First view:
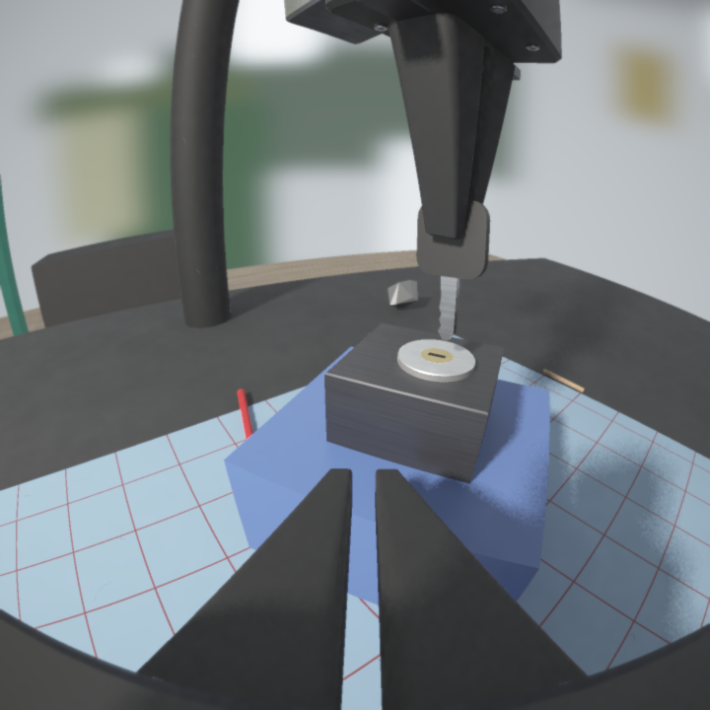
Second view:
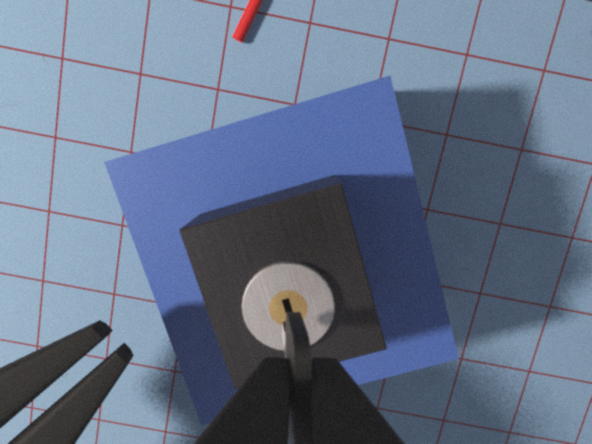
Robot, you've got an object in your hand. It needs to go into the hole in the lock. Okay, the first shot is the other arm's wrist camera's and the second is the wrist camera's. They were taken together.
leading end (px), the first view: (445, 339)
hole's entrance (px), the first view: (436, 355)
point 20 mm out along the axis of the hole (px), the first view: (442, 307)
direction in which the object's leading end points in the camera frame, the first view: [-0.01, 0.95, 0.31]
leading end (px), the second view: (285, 328)
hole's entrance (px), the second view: (288, 308)
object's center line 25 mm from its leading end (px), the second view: (292, 359)
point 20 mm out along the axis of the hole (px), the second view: (286, 335)
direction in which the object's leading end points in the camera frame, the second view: [-0.09, -0.08, 0.99]
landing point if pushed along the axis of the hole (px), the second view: (286, 317)
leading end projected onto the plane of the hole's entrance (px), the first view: (443, 358)
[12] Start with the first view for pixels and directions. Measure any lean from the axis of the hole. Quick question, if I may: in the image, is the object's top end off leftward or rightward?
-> It is off 3° leftward.
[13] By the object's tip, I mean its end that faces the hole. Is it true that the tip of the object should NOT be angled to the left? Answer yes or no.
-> no
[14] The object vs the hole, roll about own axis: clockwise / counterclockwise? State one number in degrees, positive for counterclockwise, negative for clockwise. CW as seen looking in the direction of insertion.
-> -16
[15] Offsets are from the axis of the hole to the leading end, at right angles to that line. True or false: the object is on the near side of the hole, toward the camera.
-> True
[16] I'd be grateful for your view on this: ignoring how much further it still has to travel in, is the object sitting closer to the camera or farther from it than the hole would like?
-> closer
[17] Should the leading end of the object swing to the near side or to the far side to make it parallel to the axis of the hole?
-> far side
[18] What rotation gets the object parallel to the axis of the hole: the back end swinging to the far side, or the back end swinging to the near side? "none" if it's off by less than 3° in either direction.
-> near side
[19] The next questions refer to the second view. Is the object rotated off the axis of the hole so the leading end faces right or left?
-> left
